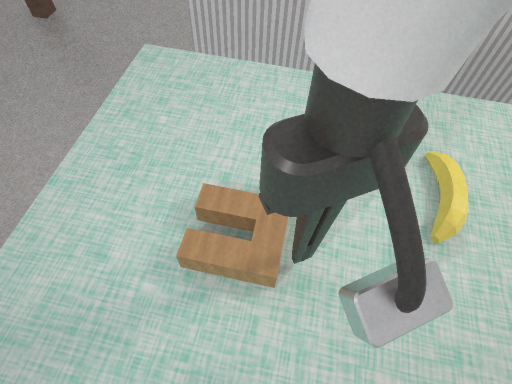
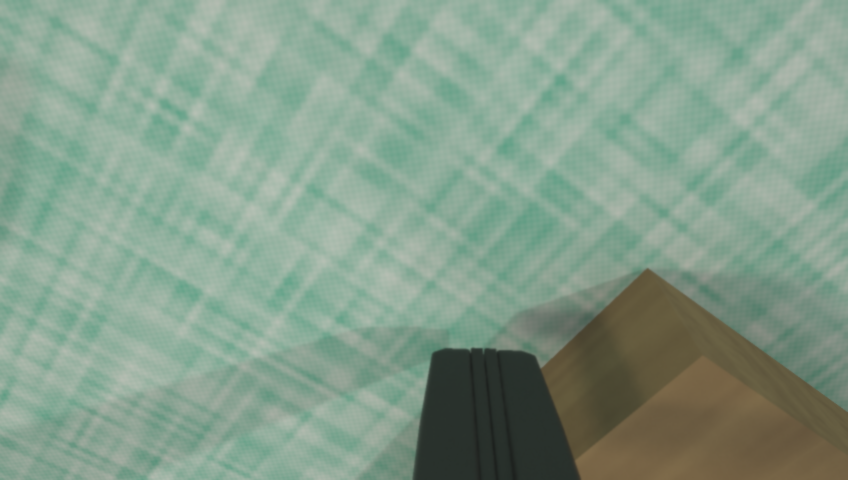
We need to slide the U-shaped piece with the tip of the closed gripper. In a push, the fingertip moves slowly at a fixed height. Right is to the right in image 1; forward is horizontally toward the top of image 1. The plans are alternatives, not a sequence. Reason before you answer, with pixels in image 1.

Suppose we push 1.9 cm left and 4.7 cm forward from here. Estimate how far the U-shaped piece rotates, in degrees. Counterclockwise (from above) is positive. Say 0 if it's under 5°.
Center of mass: (240, 233)
Path: (301, 258) to (279, 215)
Looking along the push, its line passes 4.5 cm right of the center of mass.
Pushing on the right turns it counterclockwise.
Answer: 19

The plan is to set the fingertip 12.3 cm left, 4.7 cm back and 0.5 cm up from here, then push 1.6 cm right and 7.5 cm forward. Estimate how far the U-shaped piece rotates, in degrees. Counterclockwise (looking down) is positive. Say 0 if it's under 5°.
Center of mass: (240, 233)
Path: (163, 305) to (191, 228)
Looking along the push, its line passes 4.8 cm left of the center of mass.
Pushing on the left turns it clockwise.
Answer: -27

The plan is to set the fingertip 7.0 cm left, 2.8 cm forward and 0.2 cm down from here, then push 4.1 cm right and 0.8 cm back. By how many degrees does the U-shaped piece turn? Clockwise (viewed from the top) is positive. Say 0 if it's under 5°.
Center of mass: (240, 233)
Path: (229, 231) to (270, 239)
The line of the push goes through the center of mass.
That leaves almost no lever to turn it.
Answer: 0
